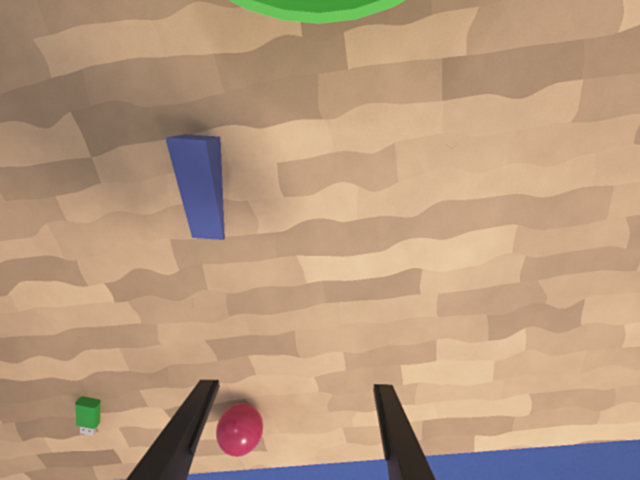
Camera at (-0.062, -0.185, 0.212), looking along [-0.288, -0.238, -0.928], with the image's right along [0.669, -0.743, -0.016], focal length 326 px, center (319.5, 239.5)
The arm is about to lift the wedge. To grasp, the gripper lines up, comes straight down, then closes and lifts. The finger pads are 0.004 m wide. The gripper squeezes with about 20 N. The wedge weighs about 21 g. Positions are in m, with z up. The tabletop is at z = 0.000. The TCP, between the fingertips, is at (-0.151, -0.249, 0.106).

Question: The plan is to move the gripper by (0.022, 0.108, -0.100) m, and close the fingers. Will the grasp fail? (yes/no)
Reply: no
